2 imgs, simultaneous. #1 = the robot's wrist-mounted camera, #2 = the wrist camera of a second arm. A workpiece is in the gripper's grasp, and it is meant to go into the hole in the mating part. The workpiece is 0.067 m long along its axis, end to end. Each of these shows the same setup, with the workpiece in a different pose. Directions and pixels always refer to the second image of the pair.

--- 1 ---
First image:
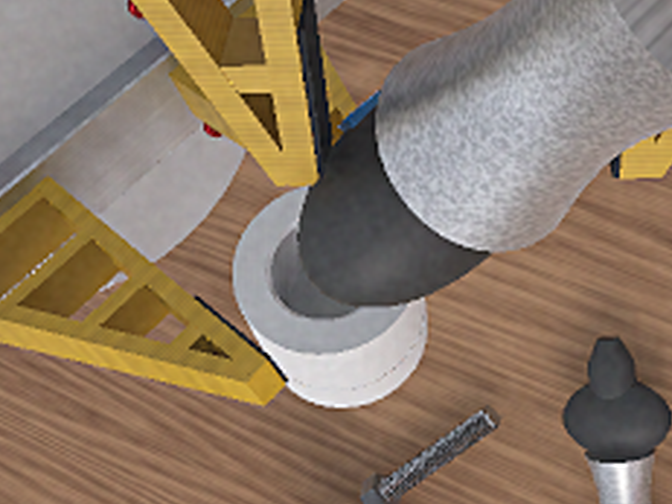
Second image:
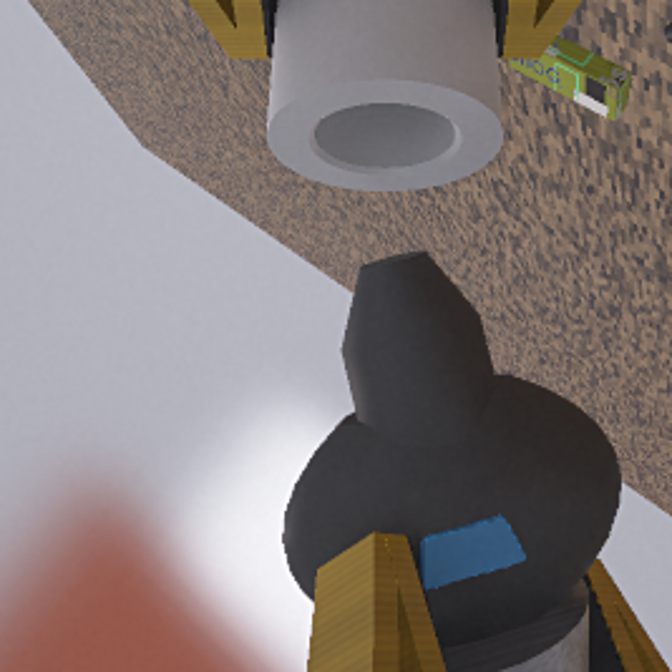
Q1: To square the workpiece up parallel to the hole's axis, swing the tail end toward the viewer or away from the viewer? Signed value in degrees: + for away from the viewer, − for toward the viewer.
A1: -26
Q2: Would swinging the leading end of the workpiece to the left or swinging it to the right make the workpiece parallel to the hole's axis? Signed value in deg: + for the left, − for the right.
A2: -14
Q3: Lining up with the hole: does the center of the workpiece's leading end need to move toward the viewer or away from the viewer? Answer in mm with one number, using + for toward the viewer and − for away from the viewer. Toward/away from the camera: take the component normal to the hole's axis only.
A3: 4.4
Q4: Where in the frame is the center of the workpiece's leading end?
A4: (392, 259)

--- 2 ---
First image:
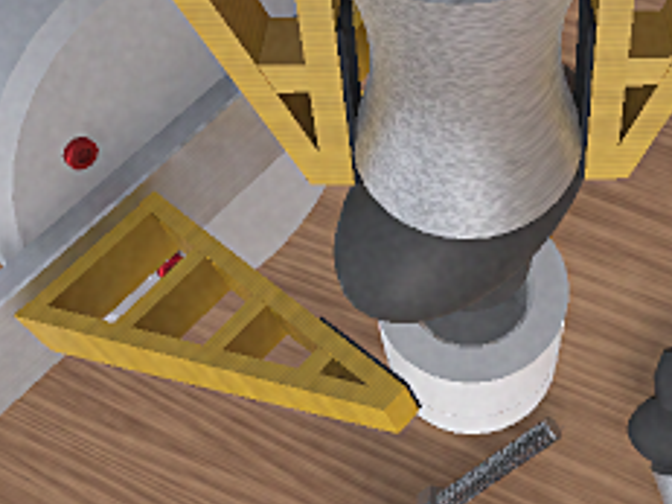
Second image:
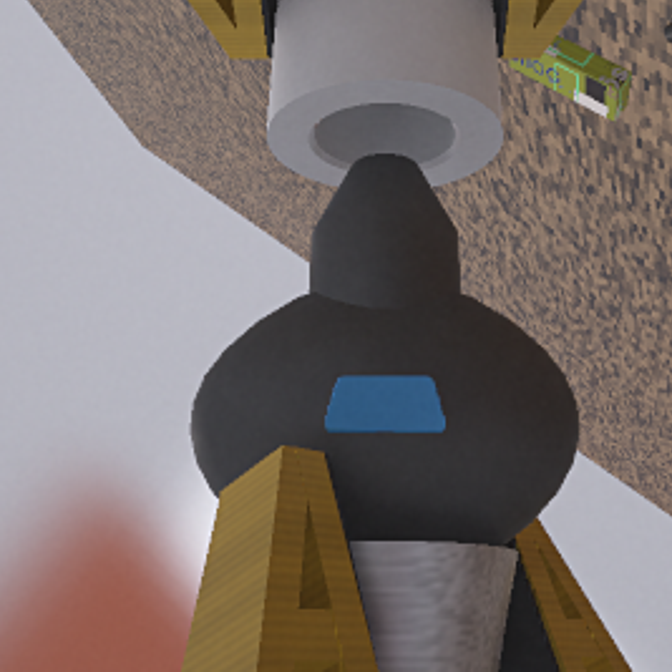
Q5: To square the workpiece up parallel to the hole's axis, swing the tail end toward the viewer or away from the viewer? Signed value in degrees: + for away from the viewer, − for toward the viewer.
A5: 0
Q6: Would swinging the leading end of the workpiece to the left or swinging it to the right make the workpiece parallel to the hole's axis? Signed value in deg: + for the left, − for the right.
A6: 0
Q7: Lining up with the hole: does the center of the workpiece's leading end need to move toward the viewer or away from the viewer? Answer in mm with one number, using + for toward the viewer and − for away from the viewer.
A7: 0.0
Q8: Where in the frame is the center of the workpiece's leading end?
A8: (385, 169)

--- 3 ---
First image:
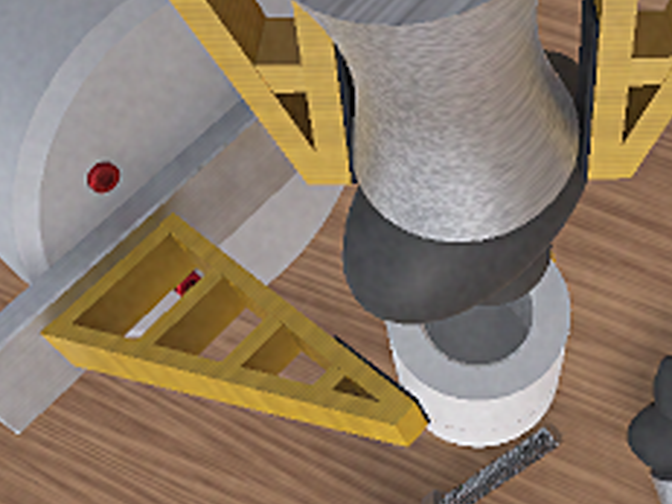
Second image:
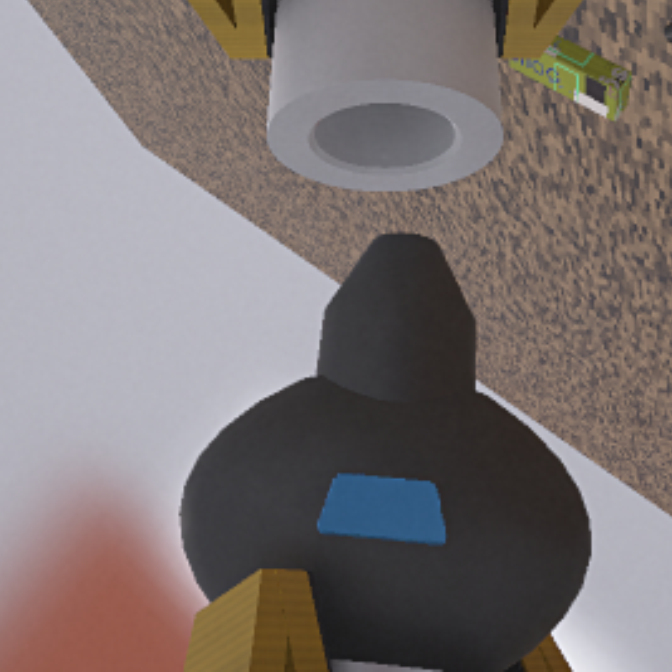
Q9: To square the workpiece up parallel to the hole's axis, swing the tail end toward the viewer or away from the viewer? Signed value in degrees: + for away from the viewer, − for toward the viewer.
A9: 3
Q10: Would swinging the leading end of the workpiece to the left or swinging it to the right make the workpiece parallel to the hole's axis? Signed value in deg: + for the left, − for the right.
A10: 5
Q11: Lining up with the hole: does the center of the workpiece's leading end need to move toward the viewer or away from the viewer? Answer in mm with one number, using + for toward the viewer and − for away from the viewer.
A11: 1.2
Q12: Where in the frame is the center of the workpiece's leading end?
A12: (405, 247)
